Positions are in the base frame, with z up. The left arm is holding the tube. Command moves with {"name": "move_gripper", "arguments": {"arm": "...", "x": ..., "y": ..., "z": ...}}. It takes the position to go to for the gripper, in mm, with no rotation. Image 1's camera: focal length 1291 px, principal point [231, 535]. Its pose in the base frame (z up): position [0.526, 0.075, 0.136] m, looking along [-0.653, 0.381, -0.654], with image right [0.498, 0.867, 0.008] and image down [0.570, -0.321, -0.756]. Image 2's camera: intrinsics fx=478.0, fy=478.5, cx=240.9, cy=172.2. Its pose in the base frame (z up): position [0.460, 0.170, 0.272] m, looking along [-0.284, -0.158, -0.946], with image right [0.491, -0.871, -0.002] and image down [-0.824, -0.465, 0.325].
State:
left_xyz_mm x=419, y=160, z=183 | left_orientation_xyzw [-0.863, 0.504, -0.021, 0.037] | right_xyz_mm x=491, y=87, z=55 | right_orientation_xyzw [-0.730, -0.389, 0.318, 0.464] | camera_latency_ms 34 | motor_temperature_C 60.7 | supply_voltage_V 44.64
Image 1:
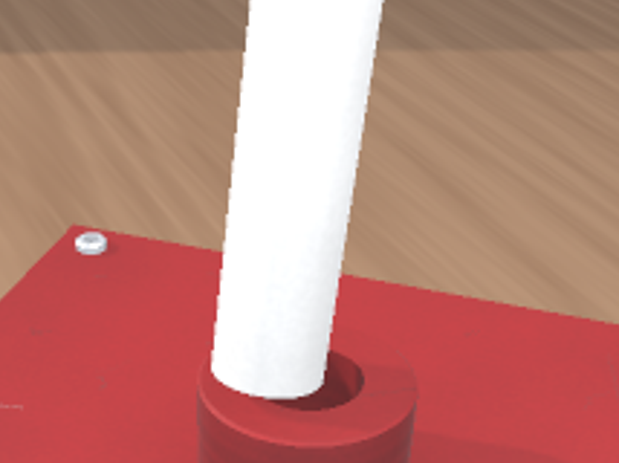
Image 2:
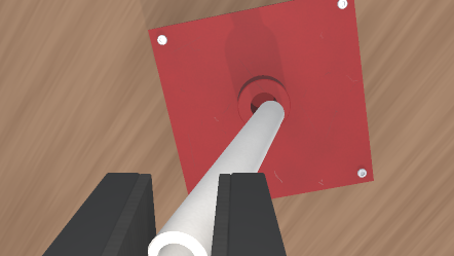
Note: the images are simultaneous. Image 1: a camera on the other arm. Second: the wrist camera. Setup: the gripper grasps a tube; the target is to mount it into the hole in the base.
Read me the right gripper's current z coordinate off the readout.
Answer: 55 mm
